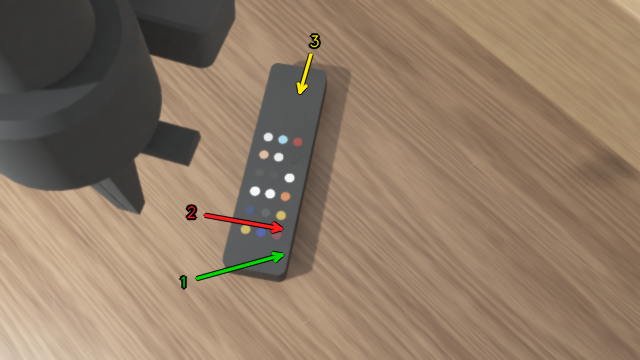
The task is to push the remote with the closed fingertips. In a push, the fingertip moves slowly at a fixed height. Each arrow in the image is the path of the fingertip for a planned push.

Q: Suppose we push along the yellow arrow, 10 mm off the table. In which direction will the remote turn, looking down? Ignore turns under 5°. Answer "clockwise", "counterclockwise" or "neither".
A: neither
